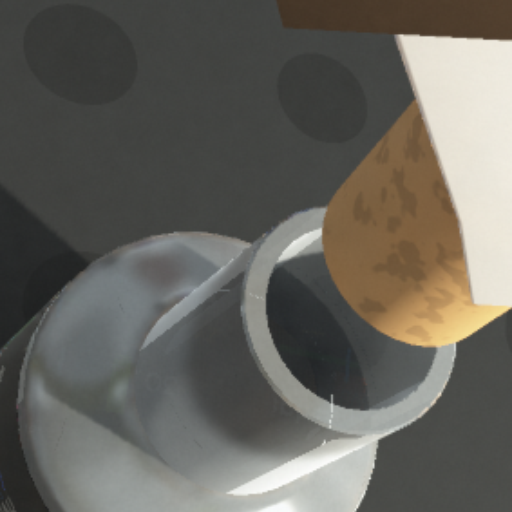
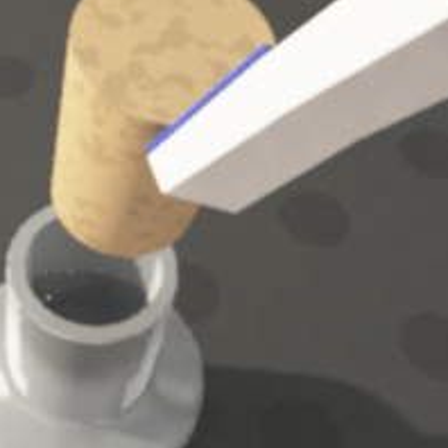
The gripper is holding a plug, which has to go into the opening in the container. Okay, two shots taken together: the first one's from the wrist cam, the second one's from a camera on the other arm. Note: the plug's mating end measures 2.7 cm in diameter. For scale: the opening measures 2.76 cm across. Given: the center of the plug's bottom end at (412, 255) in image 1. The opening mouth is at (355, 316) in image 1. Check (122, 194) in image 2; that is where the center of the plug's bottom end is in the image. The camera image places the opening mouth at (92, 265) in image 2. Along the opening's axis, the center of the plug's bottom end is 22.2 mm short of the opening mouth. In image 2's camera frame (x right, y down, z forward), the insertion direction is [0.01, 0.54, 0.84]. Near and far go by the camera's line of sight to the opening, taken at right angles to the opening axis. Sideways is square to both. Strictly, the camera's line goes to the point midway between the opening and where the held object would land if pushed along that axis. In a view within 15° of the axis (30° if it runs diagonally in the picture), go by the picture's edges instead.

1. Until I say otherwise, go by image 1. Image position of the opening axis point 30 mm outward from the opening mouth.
(470, 244)

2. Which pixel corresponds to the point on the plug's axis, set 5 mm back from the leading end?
(431, 238)

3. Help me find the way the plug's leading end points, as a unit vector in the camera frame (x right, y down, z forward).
[-0.58, 0.45, 0.68]

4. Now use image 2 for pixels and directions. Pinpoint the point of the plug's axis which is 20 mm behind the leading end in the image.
(145, 126)

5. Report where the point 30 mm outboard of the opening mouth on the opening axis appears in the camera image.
(106, 172)

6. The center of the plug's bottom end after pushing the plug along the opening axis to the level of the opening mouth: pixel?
(110, 260)

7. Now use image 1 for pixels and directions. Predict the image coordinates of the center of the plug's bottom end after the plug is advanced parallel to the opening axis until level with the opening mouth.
(331, 308)

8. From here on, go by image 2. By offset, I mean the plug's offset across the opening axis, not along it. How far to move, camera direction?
1.9 mm toward the camera.

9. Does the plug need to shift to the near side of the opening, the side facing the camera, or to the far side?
near

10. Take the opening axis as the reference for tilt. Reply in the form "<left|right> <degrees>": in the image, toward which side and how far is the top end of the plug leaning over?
right 5

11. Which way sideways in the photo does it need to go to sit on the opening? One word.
left

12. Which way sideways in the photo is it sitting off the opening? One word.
right

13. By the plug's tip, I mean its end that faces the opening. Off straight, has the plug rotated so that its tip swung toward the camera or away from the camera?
Away from the camera
